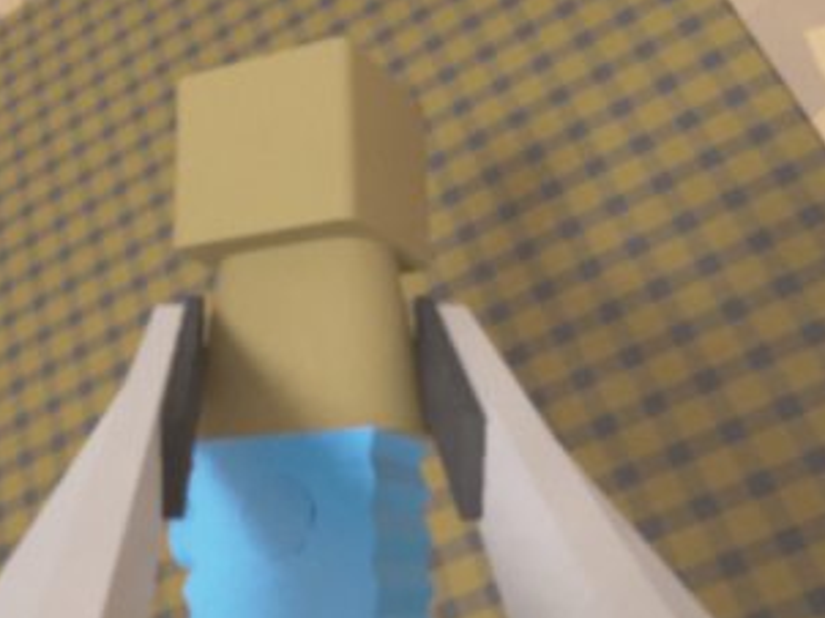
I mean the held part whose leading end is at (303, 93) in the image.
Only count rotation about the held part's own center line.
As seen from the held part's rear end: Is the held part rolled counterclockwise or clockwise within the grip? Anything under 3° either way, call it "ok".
counterclockwise
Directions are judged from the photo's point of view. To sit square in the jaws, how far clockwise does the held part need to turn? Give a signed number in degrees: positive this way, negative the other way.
30
